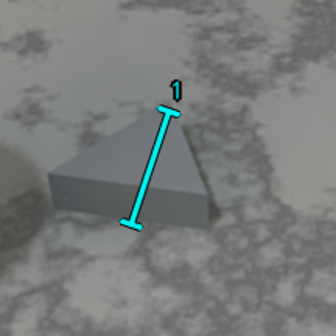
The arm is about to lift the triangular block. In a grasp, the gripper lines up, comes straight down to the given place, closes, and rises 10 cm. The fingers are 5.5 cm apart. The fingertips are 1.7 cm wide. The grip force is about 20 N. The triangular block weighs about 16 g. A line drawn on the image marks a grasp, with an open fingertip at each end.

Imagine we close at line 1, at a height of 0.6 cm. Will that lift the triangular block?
Yes.
